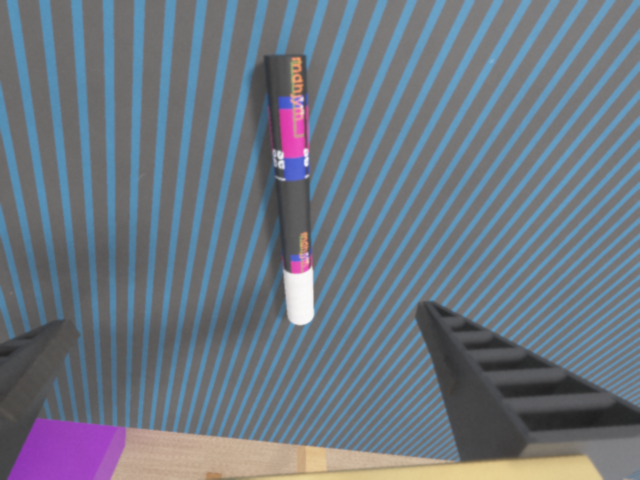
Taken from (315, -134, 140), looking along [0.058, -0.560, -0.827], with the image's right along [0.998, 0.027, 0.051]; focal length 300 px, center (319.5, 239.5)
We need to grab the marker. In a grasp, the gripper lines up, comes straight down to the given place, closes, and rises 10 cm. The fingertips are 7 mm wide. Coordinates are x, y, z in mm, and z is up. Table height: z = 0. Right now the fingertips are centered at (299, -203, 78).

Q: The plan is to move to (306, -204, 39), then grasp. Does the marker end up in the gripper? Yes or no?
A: No

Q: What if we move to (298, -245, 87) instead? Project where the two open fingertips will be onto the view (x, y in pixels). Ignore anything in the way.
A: (108, 428) and (397, 410)

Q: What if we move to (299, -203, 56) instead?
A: (115, 277) and (397, 263)

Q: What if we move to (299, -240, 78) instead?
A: (120, 394) and (396, 378)

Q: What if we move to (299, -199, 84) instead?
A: (55, 334) and (426, 315)

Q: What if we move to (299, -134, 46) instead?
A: (37, 41) and (432, 32)

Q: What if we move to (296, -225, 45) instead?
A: (140, 299) and (376, 287)
